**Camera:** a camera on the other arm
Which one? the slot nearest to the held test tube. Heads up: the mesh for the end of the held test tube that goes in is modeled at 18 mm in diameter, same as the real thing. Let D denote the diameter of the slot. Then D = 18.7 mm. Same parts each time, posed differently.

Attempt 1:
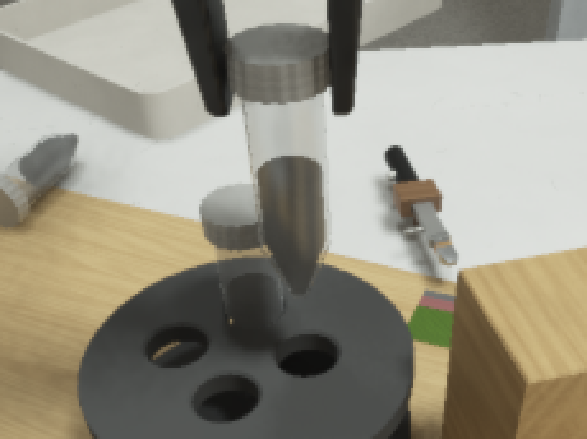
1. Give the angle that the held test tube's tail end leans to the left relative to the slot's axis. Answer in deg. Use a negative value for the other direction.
0
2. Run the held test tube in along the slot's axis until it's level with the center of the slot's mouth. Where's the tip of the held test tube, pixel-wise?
(305, 352)

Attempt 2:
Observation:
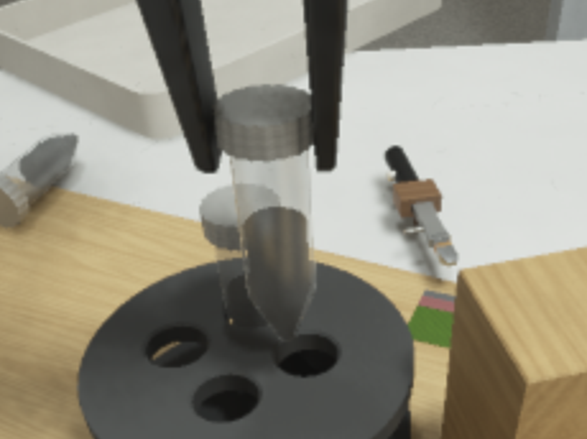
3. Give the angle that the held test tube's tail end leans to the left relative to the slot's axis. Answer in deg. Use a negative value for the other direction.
-1
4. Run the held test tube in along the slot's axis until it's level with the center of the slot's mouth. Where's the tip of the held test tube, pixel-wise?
(289, 362)

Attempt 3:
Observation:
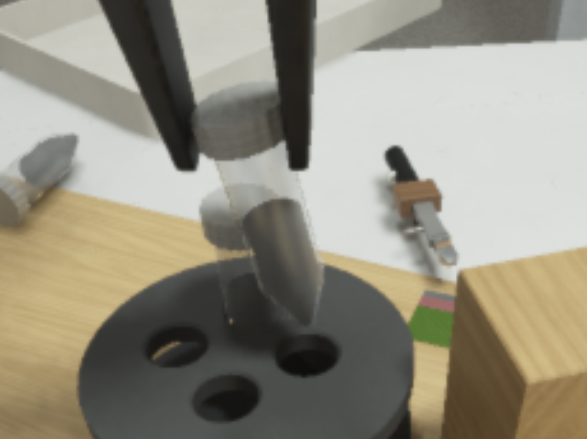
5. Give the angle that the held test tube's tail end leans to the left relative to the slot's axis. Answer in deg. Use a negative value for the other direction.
+10
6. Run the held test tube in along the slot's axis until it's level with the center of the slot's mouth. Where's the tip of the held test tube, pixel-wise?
(308, 346)

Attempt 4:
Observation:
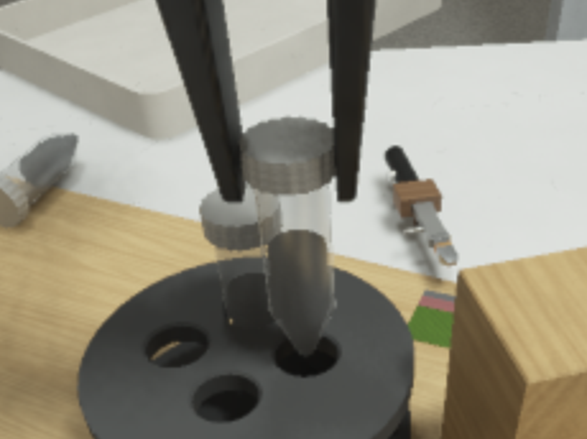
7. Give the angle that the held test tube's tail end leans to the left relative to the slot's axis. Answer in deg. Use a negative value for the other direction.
0
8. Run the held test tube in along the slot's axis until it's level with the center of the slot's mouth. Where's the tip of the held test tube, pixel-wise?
(306, 352)

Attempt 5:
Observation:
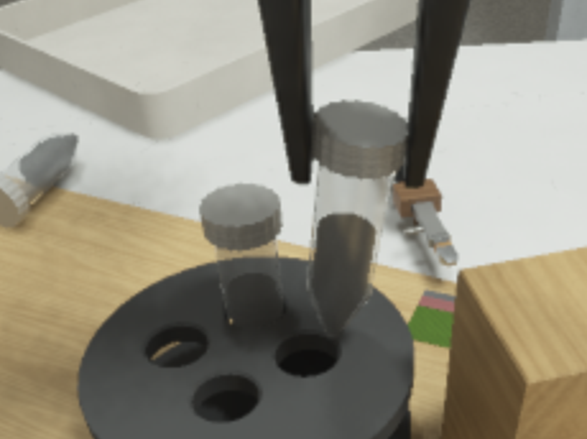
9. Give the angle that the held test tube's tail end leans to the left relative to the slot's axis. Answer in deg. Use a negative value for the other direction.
-8
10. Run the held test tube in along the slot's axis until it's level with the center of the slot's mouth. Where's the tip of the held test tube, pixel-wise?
(333, 338)

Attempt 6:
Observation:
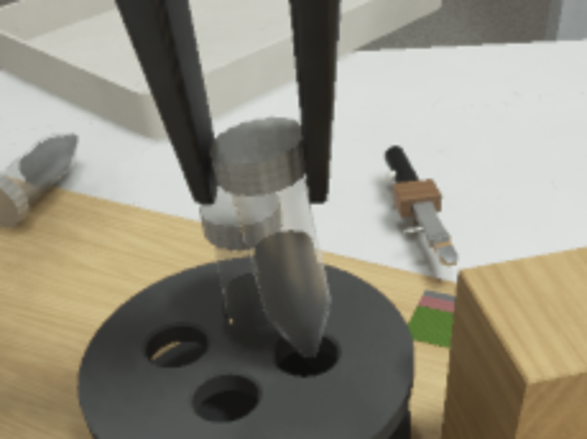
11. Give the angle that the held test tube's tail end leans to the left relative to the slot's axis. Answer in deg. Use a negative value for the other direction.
+7
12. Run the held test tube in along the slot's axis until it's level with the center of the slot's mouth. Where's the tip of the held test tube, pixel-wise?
(309, 356)

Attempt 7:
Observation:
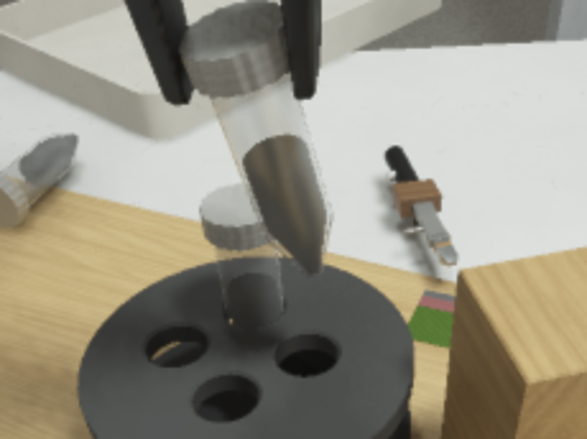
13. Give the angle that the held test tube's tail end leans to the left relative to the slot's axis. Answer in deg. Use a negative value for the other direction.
+11
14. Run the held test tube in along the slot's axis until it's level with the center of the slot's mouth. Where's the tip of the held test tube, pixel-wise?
(319, 351)

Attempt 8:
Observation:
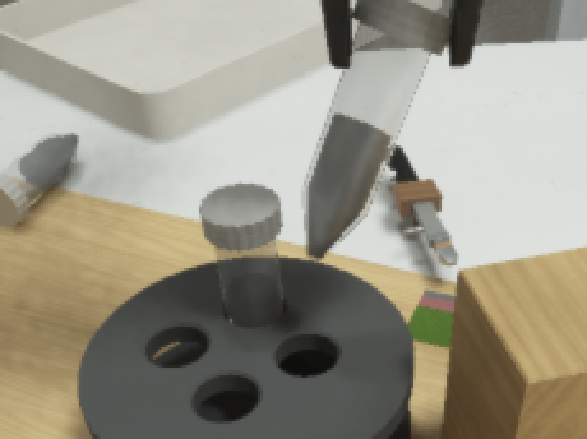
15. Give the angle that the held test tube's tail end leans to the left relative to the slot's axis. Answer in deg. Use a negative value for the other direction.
-24
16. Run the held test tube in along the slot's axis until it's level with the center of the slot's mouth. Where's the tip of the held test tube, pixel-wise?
(319, 339)
